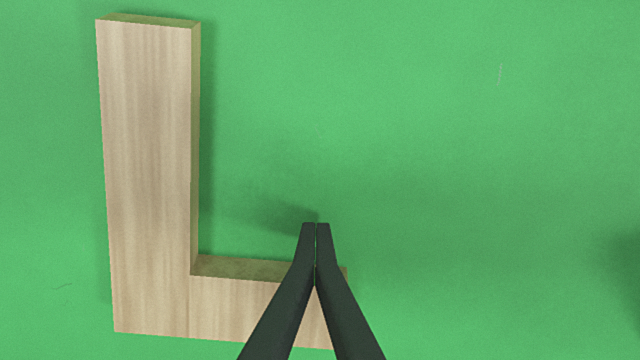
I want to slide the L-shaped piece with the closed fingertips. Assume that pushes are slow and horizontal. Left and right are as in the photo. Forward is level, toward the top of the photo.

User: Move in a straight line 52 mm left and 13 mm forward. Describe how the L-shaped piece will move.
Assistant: It slides, and turns counterclockwise by about 5° (seen from above).

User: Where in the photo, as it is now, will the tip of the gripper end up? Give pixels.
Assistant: (143, 198)

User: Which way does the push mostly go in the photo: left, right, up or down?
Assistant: left

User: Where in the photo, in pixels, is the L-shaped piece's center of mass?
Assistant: (194, 229)

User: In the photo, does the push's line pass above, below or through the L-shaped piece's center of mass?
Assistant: Above it

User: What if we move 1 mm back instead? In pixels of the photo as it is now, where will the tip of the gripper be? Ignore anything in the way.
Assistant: (315, 238)

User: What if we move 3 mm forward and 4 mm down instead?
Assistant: (315, 220)

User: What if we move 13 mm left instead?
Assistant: (275, 235)
